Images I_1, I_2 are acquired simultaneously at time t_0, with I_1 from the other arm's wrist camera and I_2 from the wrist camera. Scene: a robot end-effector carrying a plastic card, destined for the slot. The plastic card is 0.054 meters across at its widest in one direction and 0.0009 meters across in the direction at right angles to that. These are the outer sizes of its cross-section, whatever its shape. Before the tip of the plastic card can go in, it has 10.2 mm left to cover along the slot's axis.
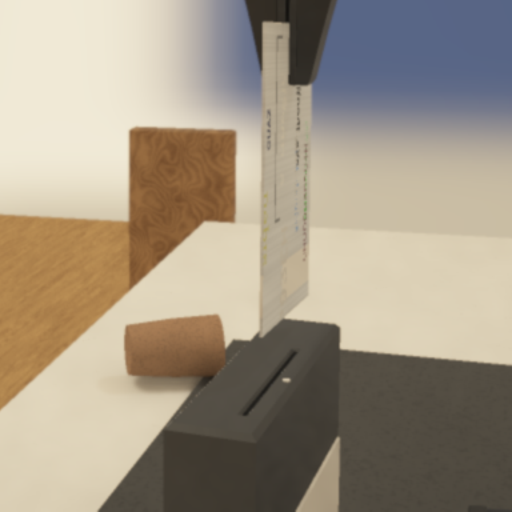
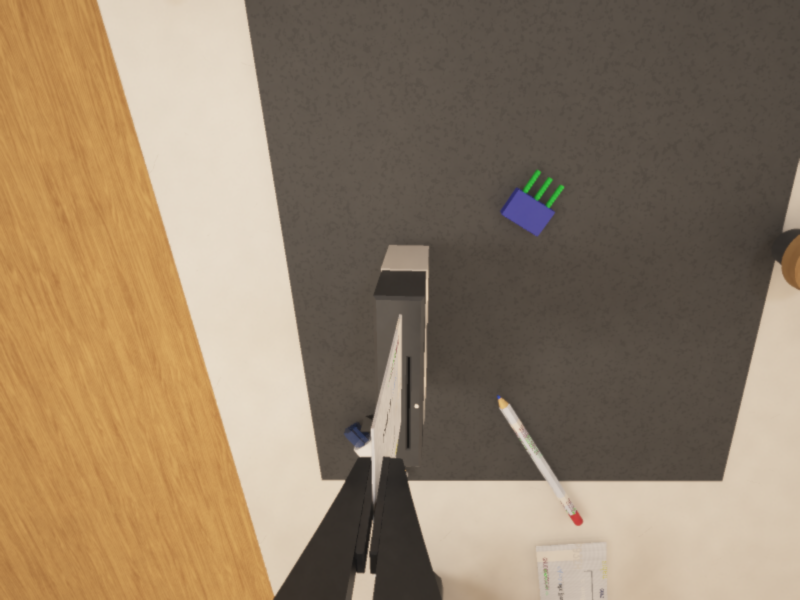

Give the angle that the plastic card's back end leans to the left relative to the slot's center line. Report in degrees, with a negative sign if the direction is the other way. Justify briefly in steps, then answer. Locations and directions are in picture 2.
Tip at (400, 369)
50 mm back along its center line: (388, 434)
If it were straight, that would be at (390, 439)
The difference has a component of 2.8 px to the left
At about 2.77 px/mm, that's 2.8 / 2.77 = 1.0 mm
Its back end leans asin(1.0 / 50) = 1° that way, so its tip points to the right
So: 1

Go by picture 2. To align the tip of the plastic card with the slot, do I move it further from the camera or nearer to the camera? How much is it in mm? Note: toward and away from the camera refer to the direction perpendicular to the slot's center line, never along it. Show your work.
Picture 2: tip at (400, 369), slot at (408, 405)
Picture 1: tip at (285, 315), slot at (271, 379)
Let g be the gap along the axis, d the offset away from picture 2's camera, and s the offset to the right in picture 2
s ≈ -5.8 mm
In picture 2 it looks -15.9 mm out along the axis: 0.57 g + 0.82 d + 0.02 s = -15.9
In picture 1 it looks 18.6 mm out along the axis: 0.94 g - 0.32 d - 0.12 s = 18.6
Solving: g = 10.1 mm, d = -26.3 mm
So: 26.3 mm further

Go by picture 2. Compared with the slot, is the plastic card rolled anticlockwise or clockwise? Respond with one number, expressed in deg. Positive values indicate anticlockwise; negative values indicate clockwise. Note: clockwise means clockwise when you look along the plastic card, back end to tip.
0

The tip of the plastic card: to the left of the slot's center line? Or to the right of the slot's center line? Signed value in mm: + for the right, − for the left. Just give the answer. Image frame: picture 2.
-5.8

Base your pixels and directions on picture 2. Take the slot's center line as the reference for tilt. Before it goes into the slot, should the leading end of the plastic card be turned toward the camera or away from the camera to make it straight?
toward
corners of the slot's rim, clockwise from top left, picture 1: (292, 350), (297, 350), (246, 413), (241, 412)
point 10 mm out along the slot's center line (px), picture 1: (272, 343)
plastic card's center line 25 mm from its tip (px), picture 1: (286, 231)
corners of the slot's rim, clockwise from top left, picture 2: (407, 359), (410, 359), (409, 448), (406, 447)
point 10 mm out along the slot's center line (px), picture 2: (407, 417)
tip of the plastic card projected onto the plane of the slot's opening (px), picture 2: (401, 358)
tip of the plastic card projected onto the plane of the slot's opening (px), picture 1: (285, 348)

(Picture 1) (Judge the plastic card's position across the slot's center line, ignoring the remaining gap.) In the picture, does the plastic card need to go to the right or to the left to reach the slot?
It needs to go to the left.

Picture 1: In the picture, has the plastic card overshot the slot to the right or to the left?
It has overshot to the right.

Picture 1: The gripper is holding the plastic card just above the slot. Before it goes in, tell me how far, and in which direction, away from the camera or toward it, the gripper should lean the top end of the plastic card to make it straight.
3 degrees, toward the camera

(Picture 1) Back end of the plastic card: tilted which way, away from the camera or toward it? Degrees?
Away from the camera, 3°
